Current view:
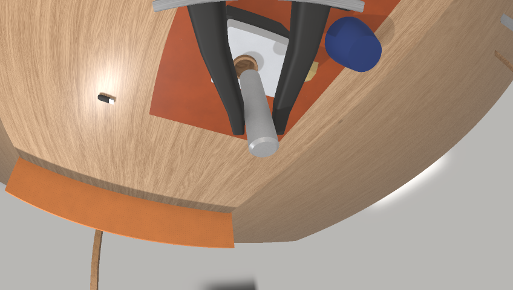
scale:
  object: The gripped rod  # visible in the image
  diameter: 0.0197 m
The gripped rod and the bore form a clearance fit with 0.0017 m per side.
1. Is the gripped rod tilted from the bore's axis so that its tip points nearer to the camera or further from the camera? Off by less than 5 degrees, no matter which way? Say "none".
none

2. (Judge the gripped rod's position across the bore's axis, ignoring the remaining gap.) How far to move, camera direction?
2 mm away from the camera.

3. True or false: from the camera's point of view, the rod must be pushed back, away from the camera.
True

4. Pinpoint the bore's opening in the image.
[244, 69]

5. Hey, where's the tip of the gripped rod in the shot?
[249, 77]

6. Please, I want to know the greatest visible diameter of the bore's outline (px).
22

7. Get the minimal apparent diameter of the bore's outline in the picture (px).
18

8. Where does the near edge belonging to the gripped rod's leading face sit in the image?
[248, 70]

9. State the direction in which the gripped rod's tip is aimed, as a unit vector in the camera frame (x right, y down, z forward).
[-0.13, -0.76, 0.63]

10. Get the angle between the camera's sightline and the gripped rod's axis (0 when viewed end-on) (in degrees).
31

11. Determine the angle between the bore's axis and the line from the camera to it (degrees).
28

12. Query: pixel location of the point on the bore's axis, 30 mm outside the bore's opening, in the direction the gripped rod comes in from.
[247, 83]

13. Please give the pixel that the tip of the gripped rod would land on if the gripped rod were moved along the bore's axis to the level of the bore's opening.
[247, 66]
